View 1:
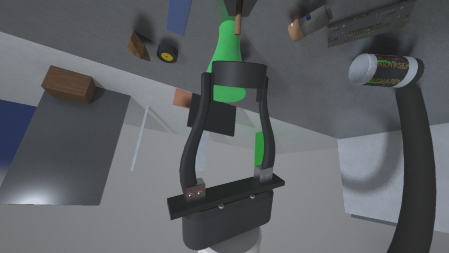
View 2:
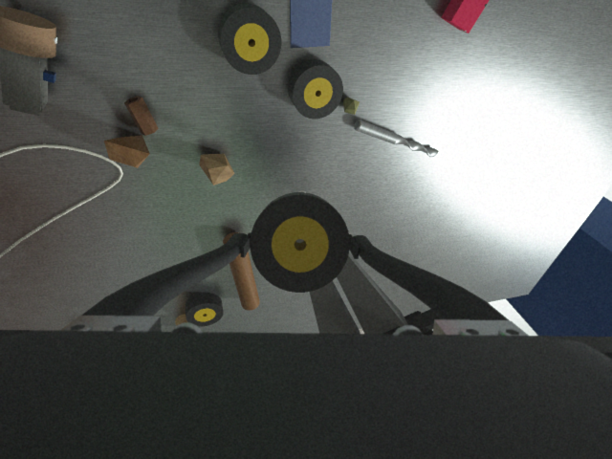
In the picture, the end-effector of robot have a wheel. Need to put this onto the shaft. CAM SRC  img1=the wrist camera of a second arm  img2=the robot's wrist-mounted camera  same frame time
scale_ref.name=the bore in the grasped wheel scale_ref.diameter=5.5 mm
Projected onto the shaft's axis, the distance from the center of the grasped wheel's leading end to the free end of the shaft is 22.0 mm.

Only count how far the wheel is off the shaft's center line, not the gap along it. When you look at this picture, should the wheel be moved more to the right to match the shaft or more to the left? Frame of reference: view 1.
left

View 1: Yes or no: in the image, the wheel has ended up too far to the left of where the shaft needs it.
No

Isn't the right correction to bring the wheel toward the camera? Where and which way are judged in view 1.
No
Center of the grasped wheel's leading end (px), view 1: (239, 63)
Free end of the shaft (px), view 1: (237, 34)
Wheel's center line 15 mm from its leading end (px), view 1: (237, 82)
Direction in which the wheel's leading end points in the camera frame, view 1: [0.08, -0.95, -0.29]
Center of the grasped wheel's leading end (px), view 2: (299, 237)
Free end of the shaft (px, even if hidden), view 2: (302, 221)
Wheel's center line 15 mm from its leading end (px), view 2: (300, 243)
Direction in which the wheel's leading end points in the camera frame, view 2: [-0.04, -0.18, 0.98]
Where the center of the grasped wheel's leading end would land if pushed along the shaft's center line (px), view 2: (299, 228)
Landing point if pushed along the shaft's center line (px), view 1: (241, 33)

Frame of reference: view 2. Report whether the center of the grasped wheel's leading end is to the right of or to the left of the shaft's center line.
Left

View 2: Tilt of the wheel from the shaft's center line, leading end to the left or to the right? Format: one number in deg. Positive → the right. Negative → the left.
-1
